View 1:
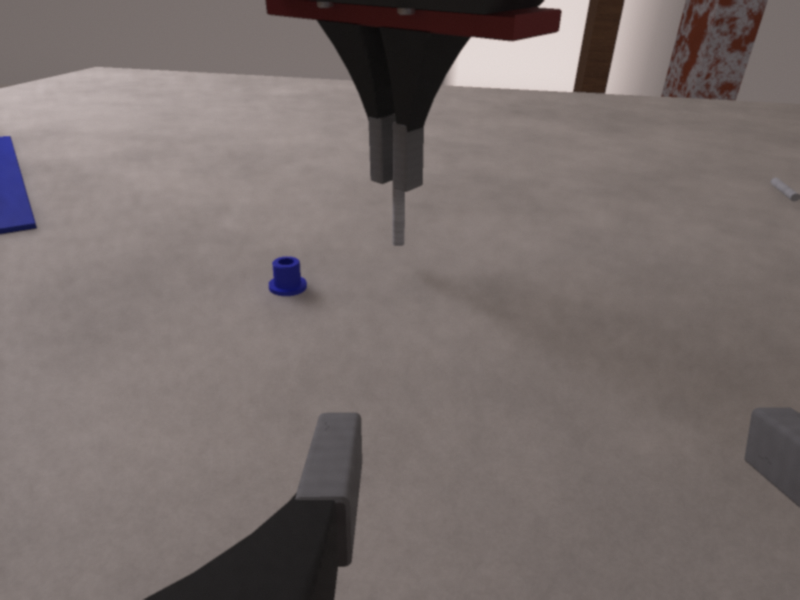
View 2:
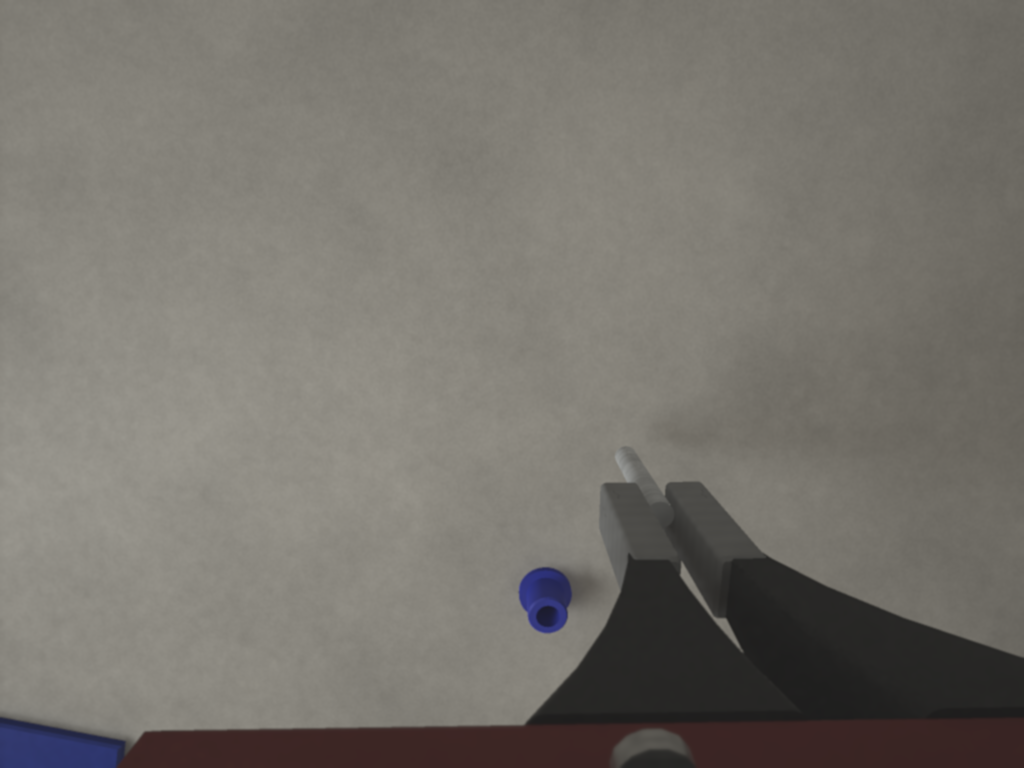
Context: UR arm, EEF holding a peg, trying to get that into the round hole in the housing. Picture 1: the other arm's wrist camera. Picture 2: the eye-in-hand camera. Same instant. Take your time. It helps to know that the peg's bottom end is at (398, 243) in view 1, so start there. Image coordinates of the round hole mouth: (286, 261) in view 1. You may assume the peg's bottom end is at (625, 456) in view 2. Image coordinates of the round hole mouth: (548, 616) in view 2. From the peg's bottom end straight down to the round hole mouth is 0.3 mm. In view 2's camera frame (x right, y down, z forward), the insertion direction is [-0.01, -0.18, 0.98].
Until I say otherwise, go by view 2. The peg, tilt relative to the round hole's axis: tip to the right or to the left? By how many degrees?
Right, 2 degrees
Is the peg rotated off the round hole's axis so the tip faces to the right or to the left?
Right
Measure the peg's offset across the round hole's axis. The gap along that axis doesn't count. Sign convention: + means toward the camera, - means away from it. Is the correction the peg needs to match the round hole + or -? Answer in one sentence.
The correction is -.
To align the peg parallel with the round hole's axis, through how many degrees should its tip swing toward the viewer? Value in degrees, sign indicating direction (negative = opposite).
1
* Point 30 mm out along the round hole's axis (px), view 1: (280, 180)
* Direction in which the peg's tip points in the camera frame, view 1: [-0.01, 0.89, 0.46]
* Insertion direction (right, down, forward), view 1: [-0.04, 0.87, 0.49]
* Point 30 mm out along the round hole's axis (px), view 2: (560, 720)
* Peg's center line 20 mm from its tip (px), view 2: (645, 489)
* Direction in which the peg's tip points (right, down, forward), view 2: [0.04, -0.18, 0.98]
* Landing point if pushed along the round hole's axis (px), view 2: (625, 455)
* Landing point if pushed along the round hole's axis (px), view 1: (398, 244)
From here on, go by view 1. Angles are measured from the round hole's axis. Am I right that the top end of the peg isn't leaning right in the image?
Yes
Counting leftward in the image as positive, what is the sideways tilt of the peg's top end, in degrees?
2°
